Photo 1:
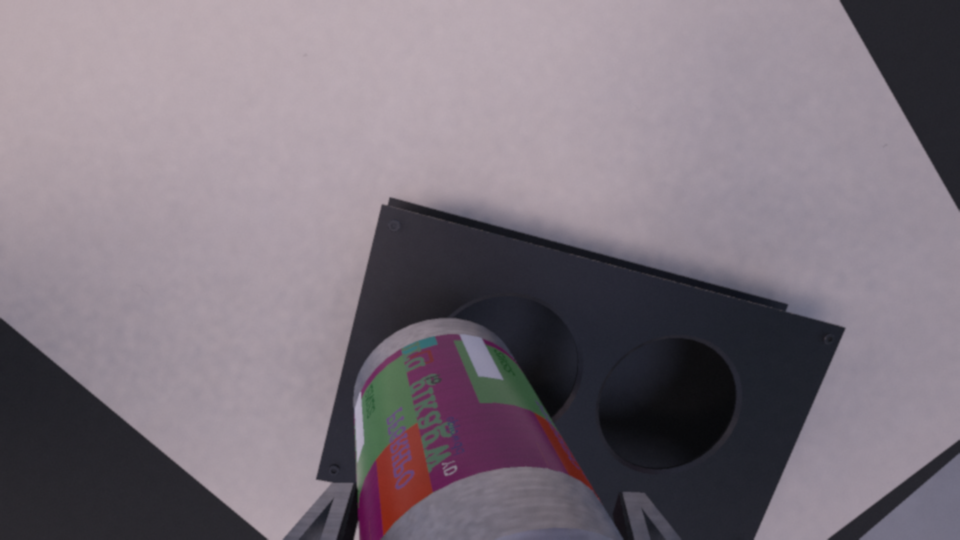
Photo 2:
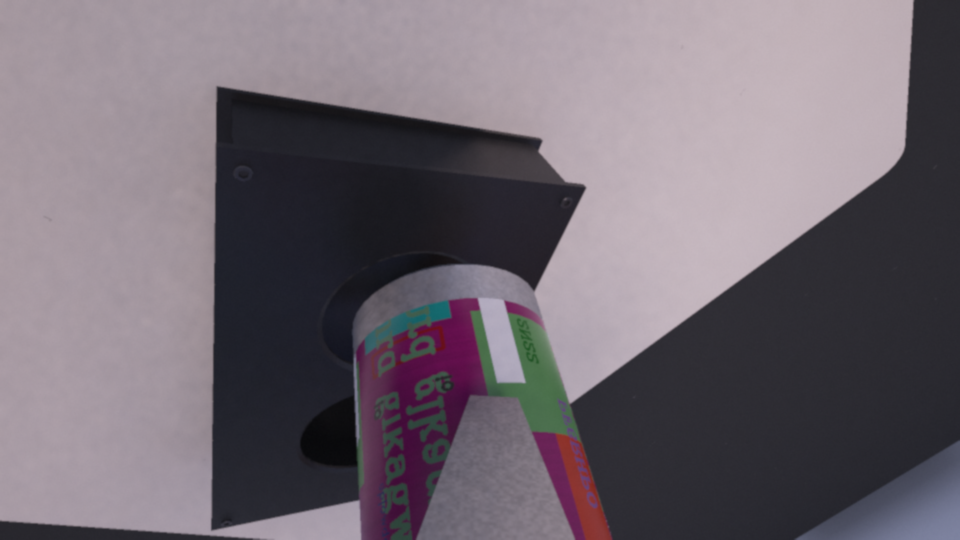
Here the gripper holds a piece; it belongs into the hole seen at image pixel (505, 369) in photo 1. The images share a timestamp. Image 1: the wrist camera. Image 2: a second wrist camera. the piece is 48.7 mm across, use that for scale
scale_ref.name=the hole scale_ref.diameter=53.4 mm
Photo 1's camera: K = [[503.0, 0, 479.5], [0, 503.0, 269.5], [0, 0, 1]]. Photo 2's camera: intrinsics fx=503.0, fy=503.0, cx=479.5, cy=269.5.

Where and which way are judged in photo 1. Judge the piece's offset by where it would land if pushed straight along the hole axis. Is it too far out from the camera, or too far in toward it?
Too far in toward the camera, 9.6 mm.
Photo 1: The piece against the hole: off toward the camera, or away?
toward the camera
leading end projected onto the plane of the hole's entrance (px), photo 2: (421,260)
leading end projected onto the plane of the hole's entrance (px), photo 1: (436,357)
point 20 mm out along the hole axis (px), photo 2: (423,366)
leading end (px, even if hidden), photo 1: (437,388)
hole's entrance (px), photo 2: (406,318)
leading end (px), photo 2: (446,317)
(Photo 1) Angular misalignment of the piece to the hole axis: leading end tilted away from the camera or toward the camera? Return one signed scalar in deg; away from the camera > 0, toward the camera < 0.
-11
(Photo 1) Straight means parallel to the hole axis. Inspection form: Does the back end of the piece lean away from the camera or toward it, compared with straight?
The back end leans 11° away from the camera.
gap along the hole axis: 0.0239 m
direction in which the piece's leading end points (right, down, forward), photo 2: [-0.19, -0.78, 0.60]
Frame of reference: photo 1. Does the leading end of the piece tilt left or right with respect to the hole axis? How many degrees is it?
left, 8 degrees
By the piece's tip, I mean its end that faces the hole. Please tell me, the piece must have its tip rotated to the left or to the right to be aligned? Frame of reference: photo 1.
To the right.
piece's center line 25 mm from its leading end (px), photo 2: (461,405)
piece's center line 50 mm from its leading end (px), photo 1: (478,524)
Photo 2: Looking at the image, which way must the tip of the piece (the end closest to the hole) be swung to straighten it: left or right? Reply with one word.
left
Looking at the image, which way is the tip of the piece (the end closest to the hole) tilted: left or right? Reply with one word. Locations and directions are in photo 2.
right
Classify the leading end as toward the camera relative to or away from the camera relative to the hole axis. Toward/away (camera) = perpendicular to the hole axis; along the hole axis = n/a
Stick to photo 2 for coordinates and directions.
toward
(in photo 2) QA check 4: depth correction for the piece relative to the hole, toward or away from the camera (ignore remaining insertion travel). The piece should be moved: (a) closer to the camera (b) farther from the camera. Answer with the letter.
b
